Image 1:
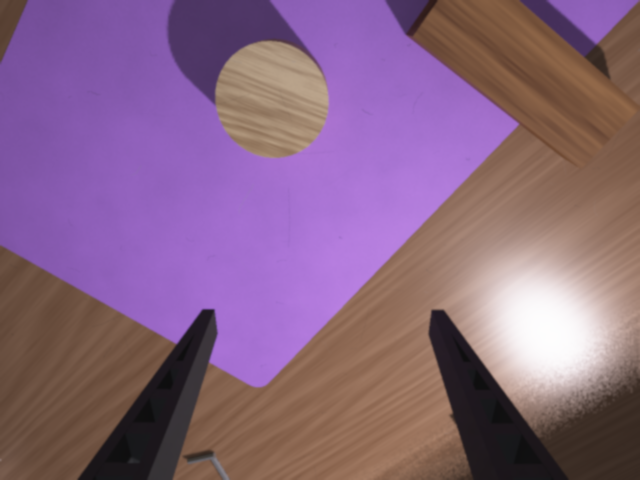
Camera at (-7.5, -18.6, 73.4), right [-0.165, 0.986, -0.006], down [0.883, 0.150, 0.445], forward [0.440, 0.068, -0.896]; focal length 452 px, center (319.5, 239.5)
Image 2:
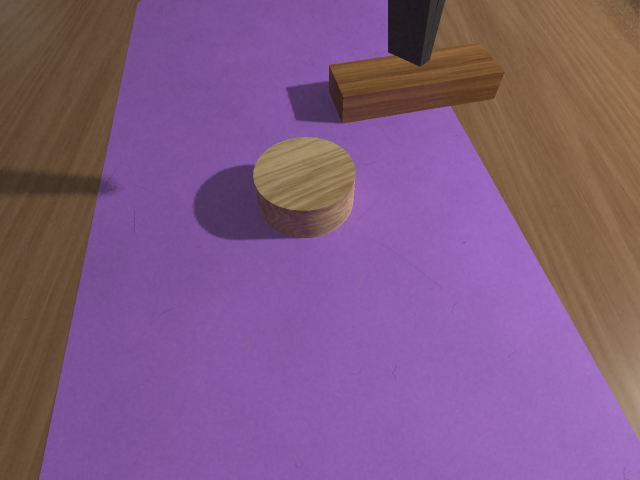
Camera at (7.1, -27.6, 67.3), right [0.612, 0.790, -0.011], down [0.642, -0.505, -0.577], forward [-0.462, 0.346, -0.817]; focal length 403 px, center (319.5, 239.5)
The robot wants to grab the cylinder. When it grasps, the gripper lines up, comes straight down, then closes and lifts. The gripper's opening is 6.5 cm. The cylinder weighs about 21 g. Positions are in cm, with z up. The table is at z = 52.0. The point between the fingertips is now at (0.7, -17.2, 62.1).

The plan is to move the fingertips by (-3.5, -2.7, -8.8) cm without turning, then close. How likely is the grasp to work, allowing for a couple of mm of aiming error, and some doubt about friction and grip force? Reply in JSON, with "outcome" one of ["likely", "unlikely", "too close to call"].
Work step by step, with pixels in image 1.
Open fingertips: (201, 127) and (349, 126)
Their height above the table: 1.3 cm
Way in: clear.
The fingers overlap it by 0.7 cm from their tips.
Width at the pads: 4.4 cm
Once gripped, the pads press on it about 15° from head-on.
Weight: about 21 g
Center of mass: (274, 98), 1.1 cm horizontally from the middle of where it's gripped
The pads can hold that.
Answer: {"outcome": "likely"}

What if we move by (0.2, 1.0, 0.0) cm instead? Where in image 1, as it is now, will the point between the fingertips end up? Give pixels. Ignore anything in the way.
(354, 332)

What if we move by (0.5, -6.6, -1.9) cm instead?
(128, 273)
